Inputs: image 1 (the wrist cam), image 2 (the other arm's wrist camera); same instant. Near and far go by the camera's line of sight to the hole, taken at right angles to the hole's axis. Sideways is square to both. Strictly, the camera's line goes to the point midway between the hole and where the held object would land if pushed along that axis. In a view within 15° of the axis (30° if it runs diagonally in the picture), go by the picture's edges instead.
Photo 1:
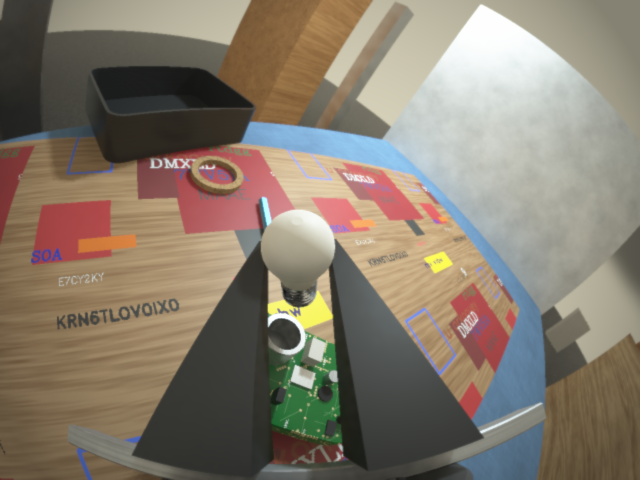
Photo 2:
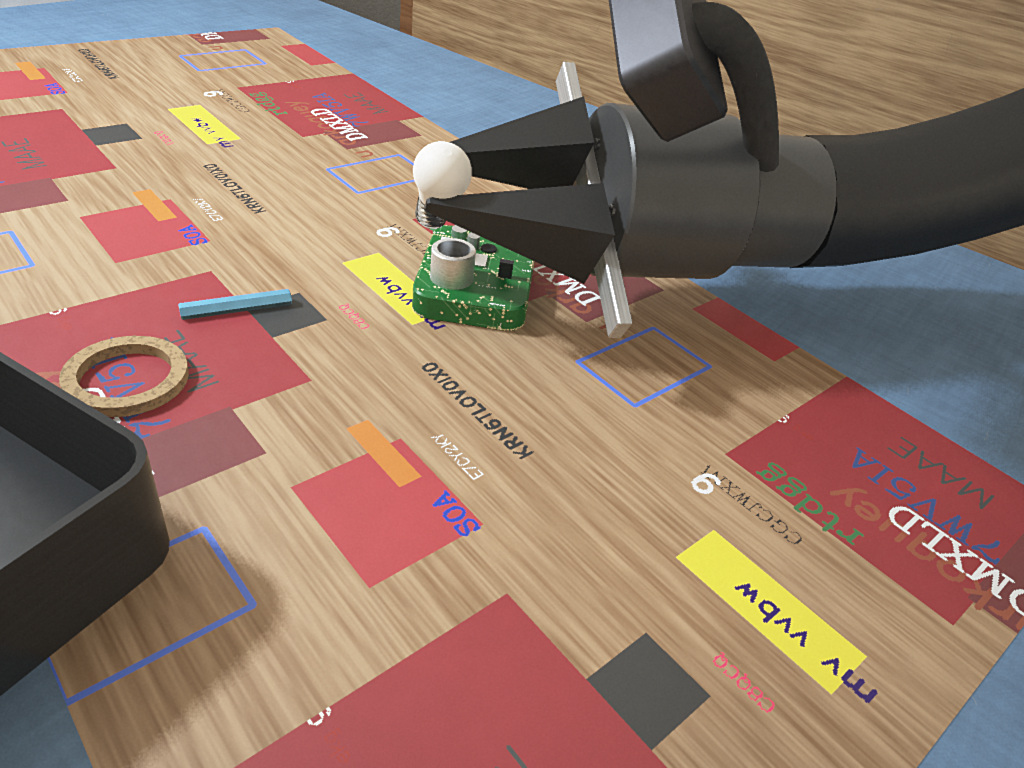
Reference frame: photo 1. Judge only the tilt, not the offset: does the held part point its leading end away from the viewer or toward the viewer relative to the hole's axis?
away
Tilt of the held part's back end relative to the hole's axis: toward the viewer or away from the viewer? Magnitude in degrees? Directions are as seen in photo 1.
19° toward
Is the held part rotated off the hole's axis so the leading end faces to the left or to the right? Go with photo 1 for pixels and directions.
right
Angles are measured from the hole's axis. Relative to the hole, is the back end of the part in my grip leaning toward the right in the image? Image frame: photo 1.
No
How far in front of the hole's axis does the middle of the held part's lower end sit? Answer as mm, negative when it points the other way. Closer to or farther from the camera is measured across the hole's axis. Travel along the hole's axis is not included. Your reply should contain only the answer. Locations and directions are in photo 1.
-8.8
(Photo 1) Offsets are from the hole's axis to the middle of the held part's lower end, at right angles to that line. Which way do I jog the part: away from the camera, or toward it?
toward
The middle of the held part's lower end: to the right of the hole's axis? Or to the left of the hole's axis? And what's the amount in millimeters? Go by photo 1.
6.8 mm left
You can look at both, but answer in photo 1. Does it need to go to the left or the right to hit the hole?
right
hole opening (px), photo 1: (285, 333)
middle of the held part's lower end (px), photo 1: (299, 293)
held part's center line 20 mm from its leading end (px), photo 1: (298, 263)
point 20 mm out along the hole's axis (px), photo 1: (305, 312)
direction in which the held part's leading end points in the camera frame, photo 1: [-0.05, 0.66, 0.75]
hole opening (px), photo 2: (454, 248)
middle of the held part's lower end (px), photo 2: (430, 216)
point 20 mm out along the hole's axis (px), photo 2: (457, 207)
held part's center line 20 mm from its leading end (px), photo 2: (438, 186)
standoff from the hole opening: 15.6 mm
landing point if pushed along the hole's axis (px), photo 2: (429, 248)
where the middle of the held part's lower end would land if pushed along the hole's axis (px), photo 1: (284, 310)
